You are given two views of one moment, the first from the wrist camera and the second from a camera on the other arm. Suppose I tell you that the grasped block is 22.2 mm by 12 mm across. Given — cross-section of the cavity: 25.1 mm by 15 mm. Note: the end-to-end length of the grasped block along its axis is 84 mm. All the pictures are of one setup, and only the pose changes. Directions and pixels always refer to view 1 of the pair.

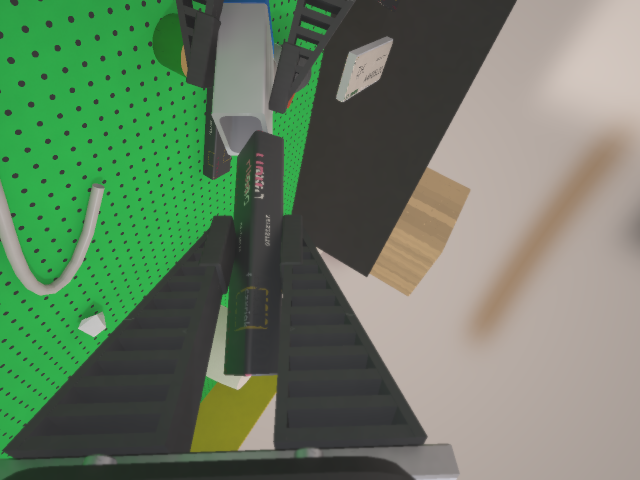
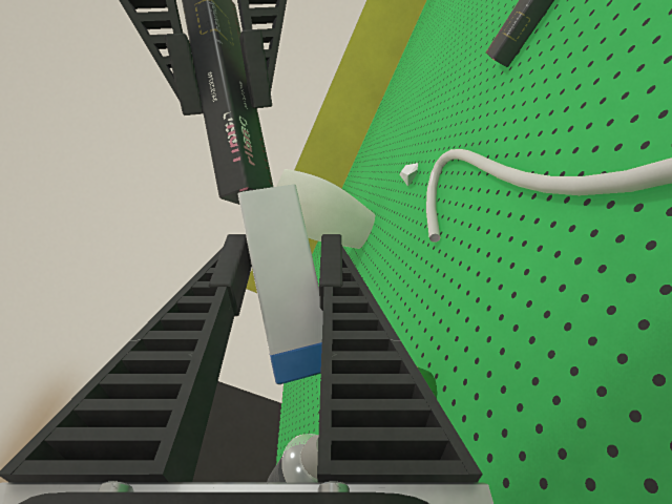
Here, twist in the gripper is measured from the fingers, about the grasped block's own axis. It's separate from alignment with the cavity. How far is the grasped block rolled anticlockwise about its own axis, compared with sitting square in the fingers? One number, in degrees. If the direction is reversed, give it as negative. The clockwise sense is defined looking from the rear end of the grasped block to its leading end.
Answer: -29
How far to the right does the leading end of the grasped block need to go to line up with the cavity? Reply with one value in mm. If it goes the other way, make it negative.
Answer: -6
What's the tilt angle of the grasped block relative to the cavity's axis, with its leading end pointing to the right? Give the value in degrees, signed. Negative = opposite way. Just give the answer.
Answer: 0
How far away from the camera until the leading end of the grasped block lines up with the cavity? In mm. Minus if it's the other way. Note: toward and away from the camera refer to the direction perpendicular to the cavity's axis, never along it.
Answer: -2
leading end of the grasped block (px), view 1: x=259, y=148
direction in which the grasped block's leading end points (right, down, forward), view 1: [-0.02, -0.94, 0.33]
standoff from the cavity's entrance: 3 mm

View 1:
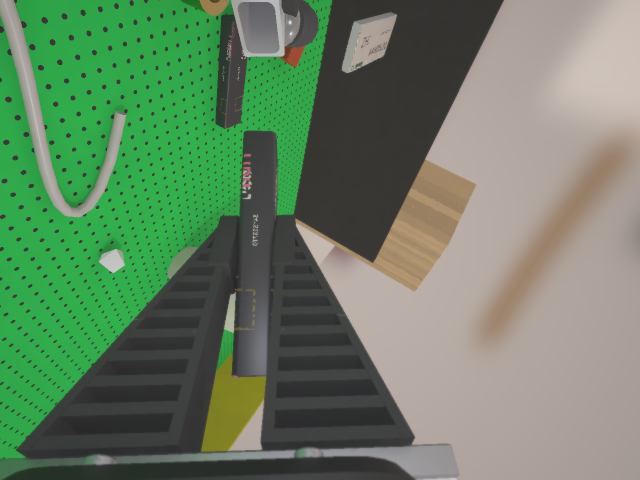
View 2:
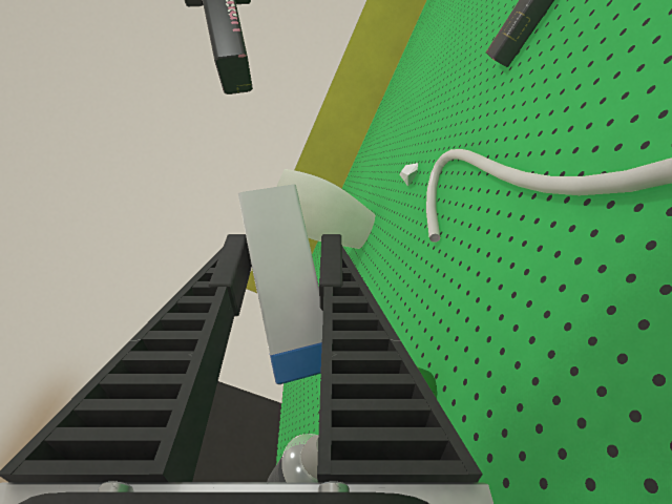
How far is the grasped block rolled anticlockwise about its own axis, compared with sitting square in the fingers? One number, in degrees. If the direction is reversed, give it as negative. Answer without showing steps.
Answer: -3
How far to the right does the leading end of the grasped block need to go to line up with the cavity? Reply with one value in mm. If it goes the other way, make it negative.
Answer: -2
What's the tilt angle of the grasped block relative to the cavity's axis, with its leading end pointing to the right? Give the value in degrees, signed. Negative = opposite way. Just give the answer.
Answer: 0
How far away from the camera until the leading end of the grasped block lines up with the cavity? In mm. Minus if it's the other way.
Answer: -4
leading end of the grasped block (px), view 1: x=261, y=146
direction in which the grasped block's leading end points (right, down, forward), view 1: [-0.02, -0.95, 0.30]
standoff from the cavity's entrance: 54 mm

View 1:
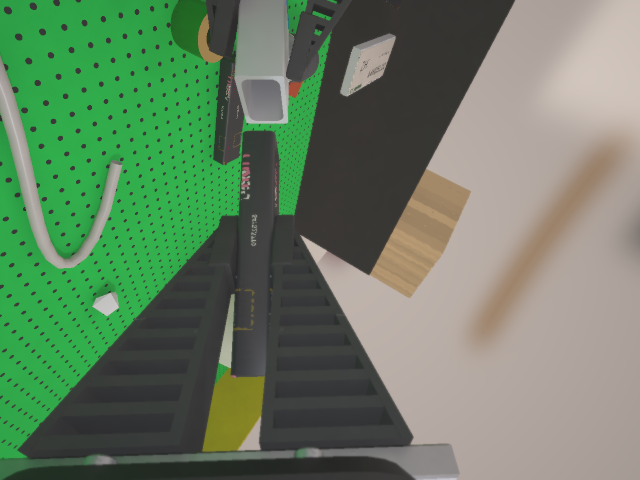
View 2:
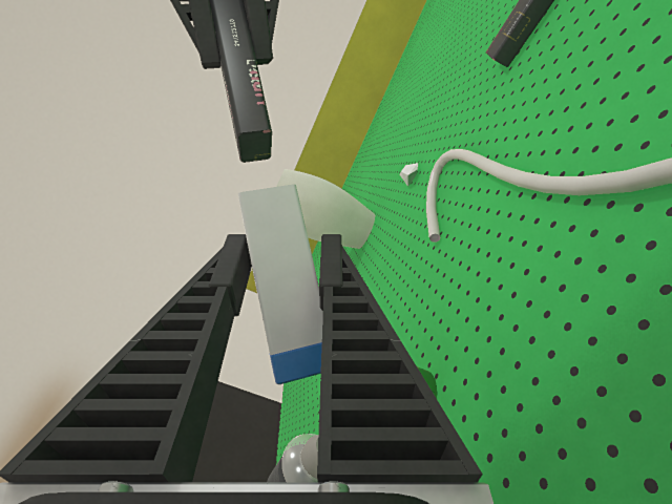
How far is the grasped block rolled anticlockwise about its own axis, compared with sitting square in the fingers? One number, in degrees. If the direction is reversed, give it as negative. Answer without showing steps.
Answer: 0
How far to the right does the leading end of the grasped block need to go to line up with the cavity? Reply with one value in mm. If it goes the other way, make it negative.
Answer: 0
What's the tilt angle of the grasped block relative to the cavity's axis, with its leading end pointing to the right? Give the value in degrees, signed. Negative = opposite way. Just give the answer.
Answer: 0
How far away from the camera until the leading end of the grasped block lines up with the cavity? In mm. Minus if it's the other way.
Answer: 0
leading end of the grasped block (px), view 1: x=262, y=146
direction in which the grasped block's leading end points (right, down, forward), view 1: [-0.02, -0.95, 0.30]
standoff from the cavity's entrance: 21 mm

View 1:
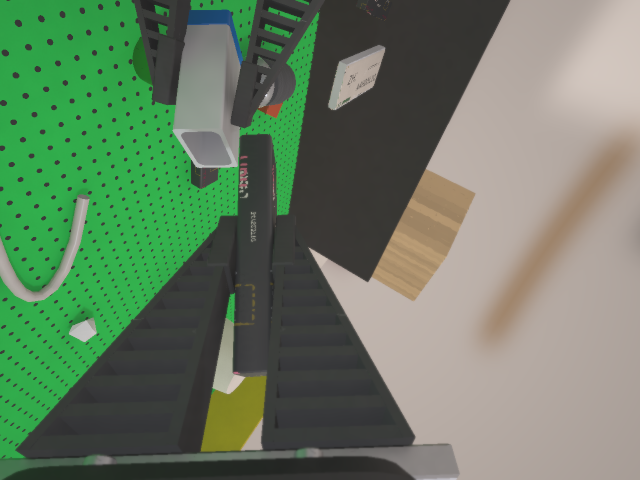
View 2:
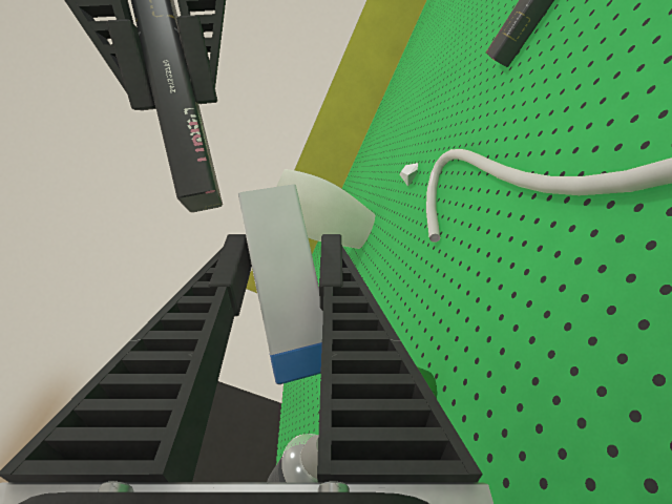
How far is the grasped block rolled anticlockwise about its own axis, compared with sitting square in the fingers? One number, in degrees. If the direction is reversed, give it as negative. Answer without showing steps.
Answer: 0
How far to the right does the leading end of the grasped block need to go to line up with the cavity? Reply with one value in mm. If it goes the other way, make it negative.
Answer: -20
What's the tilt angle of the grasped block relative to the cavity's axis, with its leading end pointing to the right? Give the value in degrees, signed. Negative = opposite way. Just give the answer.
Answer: -1
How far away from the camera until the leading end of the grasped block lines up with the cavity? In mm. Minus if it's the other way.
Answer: +8
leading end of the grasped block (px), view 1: x=259, y=152
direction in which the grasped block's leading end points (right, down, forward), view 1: [-0.06, -0.92, 0.40]
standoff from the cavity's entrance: 3 mm

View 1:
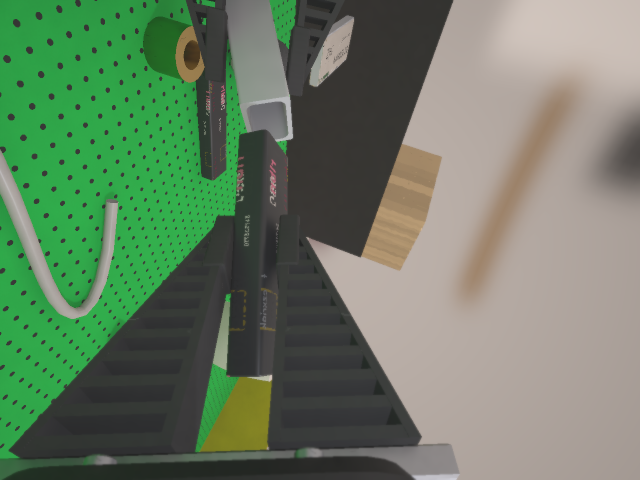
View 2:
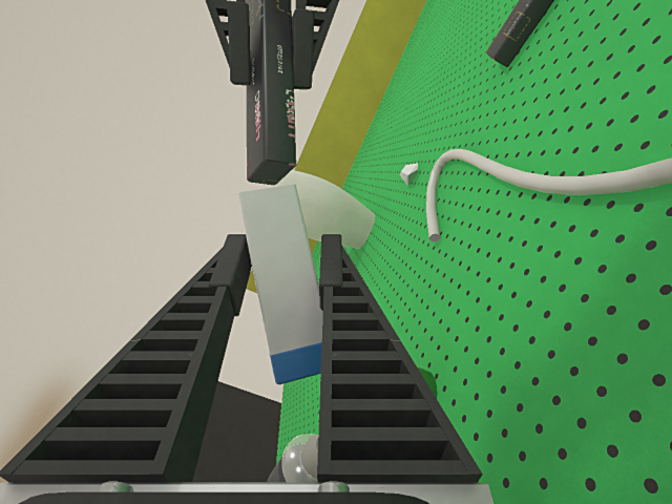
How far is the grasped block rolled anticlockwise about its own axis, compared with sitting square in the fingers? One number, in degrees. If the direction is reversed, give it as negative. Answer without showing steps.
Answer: +18
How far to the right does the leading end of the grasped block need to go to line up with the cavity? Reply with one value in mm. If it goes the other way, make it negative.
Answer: +3
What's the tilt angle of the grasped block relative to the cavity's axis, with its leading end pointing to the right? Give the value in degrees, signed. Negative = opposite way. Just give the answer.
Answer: +10
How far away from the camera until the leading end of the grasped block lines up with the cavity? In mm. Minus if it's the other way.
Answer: 0
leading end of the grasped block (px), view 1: x=264, y=146
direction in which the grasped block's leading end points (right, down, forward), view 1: [-0.02, -0.95, 0.30]
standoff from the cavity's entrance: 10 mm
